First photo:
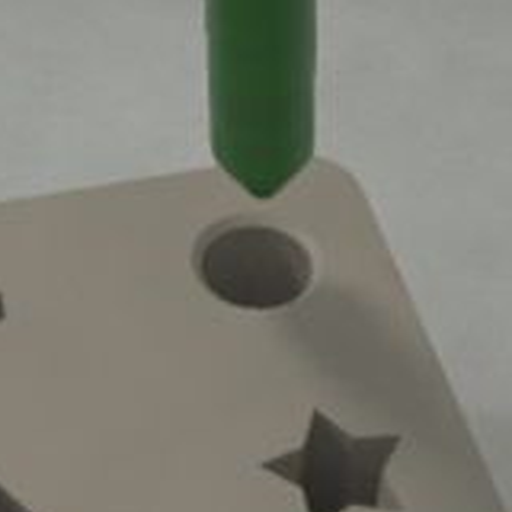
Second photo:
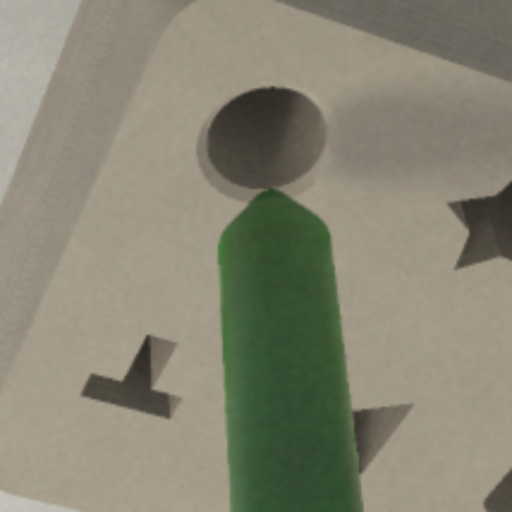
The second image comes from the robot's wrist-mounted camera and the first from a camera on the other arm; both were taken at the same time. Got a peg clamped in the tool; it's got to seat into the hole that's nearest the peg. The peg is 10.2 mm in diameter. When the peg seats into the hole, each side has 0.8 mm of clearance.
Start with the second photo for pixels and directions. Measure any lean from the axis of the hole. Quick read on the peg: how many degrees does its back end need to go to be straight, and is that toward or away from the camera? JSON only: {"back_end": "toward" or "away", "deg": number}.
{"back_end": "toward", "deg": 3}
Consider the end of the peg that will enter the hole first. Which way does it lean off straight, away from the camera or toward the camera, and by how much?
Toward the camera, 3°
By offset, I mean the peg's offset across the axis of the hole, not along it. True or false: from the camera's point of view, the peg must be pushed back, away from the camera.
True
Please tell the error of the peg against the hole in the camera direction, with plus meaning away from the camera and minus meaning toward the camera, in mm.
-1 mm
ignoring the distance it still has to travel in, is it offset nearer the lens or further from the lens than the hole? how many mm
nearer the lens, 1 mm
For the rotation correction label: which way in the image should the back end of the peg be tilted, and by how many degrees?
Right, 2°
